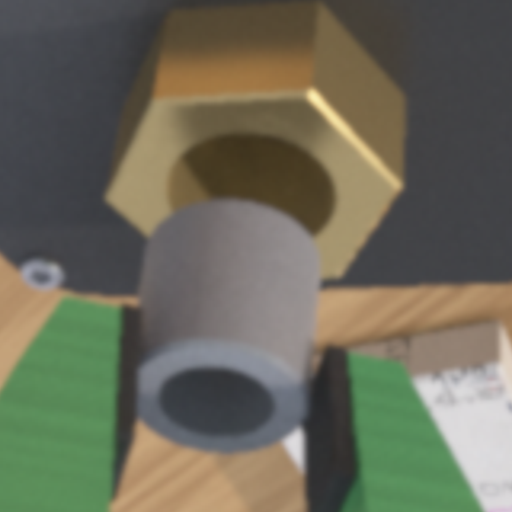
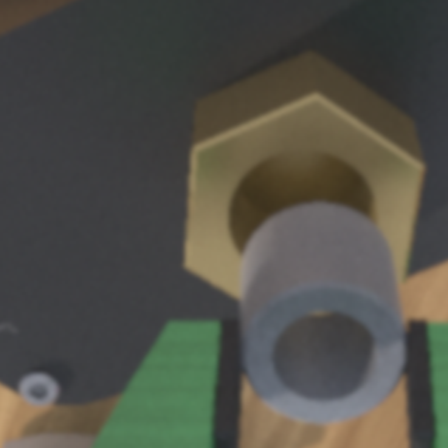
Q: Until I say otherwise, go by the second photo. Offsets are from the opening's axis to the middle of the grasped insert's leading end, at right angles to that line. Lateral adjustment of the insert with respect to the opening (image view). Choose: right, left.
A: Left
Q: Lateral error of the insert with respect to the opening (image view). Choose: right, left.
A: Right
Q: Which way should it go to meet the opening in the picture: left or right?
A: Left
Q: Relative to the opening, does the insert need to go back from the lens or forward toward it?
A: Forward toward the lens, 1 mm.
